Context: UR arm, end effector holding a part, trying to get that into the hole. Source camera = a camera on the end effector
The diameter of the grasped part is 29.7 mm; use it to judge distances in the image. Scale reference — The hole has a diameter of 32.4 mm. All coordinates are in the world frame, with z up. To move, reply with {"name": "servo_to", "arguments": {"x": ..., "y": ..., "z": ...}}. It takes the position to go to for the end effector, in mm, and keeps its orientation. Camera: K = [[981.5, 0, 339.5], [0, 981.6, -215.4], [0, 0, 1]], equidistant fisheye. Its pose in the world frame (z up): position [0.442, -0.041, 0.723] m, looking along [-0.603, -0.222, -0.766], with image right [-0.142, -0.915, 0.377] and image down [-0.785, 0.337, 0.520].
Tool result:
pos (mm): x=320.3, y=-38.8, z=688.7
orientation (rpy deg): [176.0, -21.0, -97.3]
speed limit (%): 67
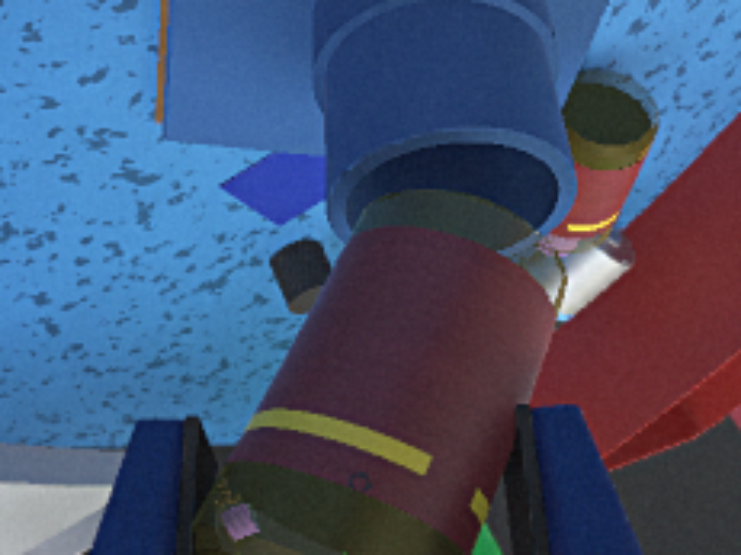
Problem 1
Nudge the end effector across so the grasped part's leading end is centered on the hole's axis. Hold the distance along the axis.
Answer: {"name": "servo_to", "arguments": {"x": 311.9, "y": -37.6, "z": 689.3}}

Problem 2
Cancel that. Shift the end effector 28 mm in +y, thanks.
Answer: {"name": "servo_to", "arguments": {"x": 320.3, "y": -10.8, "z": 688.7}}
